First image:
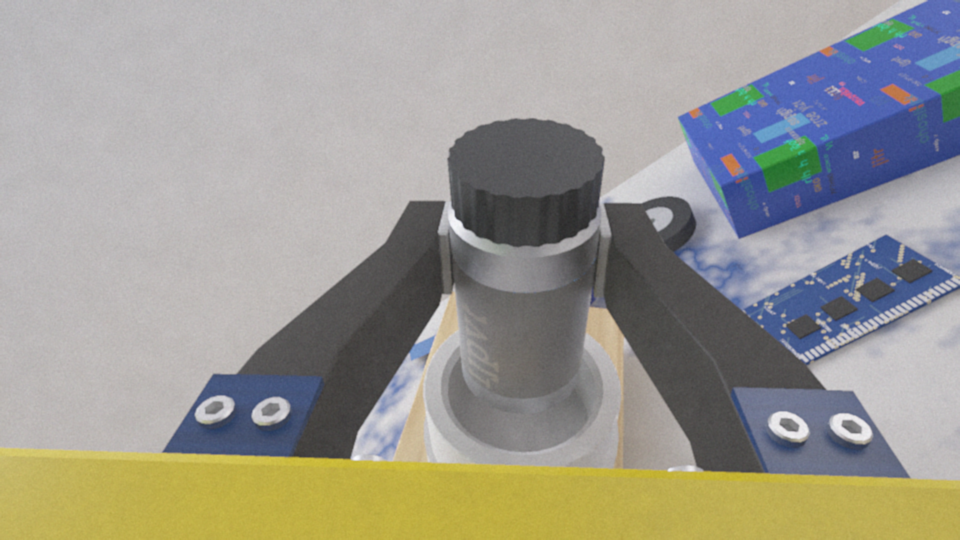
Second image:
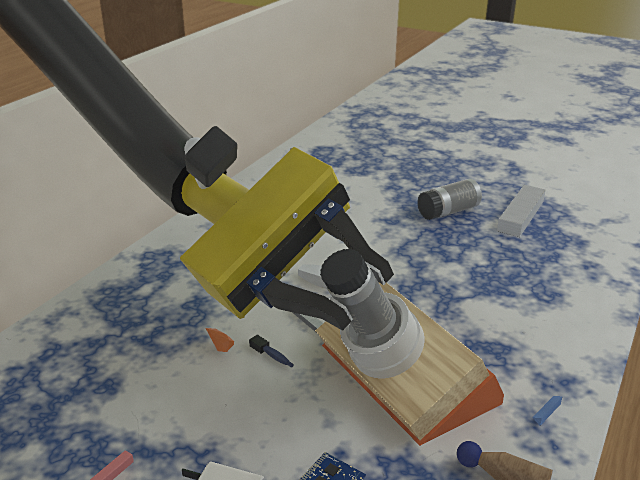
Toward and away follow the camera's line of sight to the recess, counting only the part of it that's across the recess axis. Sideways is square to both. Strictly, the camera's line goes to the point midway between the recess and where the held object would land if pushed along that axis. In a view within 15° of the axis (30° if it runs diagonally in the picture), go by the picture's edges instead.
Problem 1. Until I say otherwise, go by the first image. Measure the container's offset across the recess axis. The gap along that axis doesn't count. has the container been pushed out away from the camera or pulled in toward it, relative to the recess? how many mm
pushed out away from the camera, 3.4 mm
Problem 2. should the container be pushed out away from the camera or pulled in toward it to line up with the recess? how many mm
pulled in toward the camera, 3.4 mm
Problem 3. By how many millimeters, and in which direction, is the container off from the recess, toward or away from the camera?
3.4 mm away from the camera
